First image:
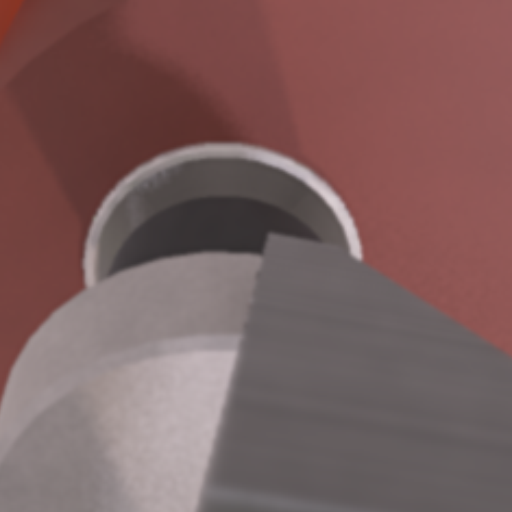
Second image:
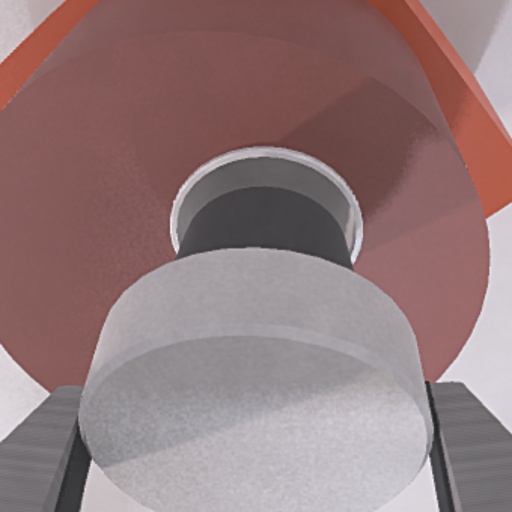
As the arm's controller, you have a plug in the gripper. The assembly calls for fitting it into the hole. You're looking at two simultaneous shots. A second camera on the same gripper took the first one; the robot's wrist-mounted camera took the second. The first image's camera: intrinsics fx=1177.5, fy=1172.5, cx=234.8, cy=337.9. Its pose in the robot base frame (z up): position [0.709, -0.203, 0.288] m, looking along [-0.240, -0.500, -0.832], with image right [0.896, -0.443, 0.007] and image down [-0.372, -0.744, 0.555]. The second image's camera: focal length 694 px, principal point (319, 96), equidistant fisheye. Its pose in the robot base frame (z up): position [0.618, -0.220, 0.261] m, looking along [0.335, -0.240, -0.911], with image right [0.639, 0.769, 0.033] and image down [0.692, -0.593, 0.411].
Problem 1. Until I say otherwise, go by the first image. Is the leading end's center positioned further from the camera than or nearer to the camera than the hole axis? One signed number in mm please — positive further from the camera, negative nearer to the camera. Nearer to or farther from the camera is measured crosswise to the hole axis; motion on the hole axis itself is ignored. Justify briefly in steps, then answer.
The first image: leading end at (223, 300), hole at (223, 274)
The second image: leading end at (265, 256), hole at (266, 235)
Let g be the gap along the axis, d the offset away from the first image's camera, and s the offset to the right in the first image
s ≈ 0.1 mm
In the first image it looks 3.3 mm out along the axis: 0.51 g + 0.86 d = 3.3
In the second image it looks 0.0 mm across the axis (right is positive): -0.95 d + 0.31 s = 0.0
Solving: g = 6.4 mm, d = 0.0 mm
Final answer: 0.0
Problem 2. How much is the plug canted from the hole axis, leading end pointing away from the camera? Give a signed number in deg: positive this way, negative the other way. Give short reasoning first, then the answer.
Leading end at (223, 300)
20 mm back along its center line: (223, 394)
If it were straight, that would be at (223, 393)
The difference has a component of 0.5 px further from the camera
At about 7.08 px/mm, that's 0.5 / 7.08 = 0.1 mm
Its tail end leans asin(0.1 / 20) = 0° that way
Final answer: 0
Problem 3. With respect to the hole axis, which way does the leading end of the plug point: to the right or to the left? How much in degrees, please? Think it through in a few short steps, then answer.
Leading end at (223, 300)
20 mm back along its center line: (223, 394)
If it were straight, that would be at (223, 393)
The difference has a component of 0.2 px to the left
At about 8.82 px/mm, that's 0.2 / 8.82 = 0.0 mm
Its tail end leans asin(0.0 / 20) = 0° that way
Final answer: 0°
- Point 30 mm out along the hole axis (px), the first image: (222, 412)
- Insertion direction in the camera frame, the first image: [-0.01, -0.55, 0.83]
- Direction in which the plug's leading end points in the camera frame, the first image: [-0.01, -0.56, 0.83]
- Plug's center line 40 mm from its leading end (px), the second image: (255, 430)
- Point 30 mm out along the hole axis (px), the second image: (260, 347)
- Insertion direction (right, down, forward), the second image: [-0.03, -0.41, 0.91]
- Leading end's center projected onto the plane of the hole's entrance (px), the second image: (266, 235)
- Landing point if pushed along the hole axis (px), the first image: (223, 274)
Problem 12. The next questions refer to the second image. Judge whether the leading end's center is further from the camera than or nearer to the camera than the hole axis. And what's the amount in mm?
Further, 0.1 mm
